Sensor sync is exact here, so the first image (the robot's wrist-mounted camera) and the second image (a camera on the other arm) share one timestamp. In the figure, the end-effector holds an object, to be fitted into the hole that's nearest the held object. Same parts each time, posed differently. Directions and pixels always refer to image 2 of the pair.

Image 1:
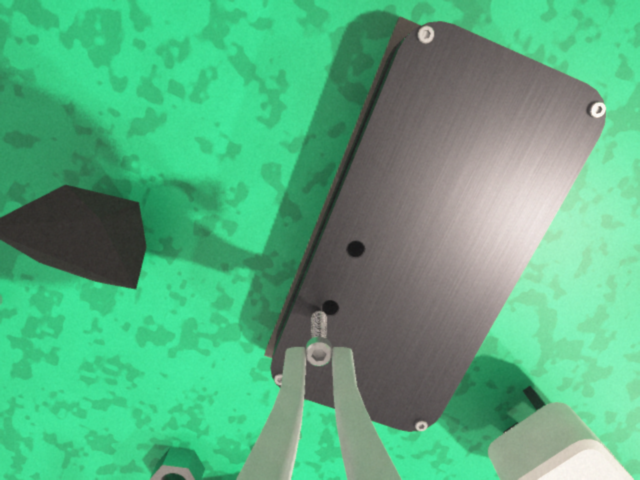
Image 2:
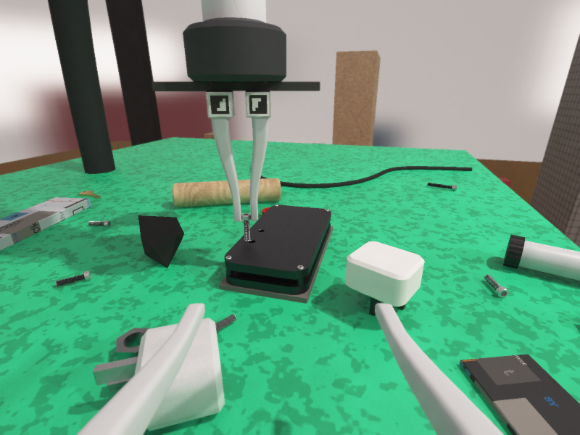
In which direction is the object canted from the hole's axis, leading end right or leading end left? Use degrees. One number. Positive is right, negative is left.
0
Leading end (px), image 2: (247, 239)

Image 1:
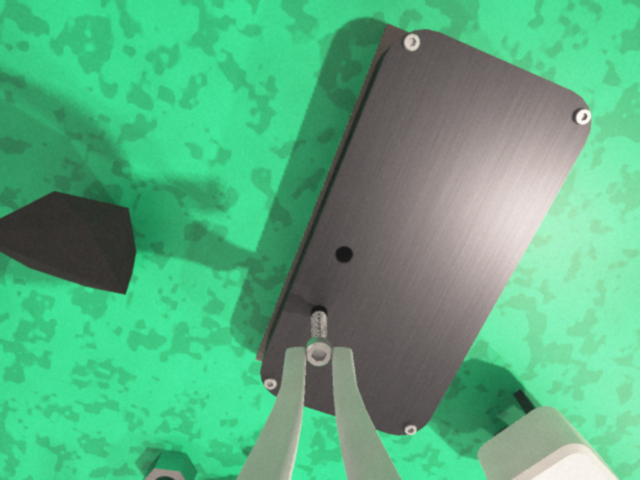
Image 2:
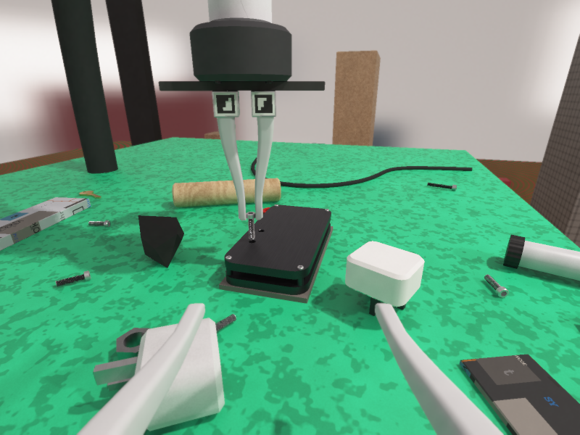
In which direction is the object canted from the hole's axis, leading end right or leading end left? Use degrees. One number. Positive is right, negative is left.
0
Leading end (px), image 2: (252, 238)
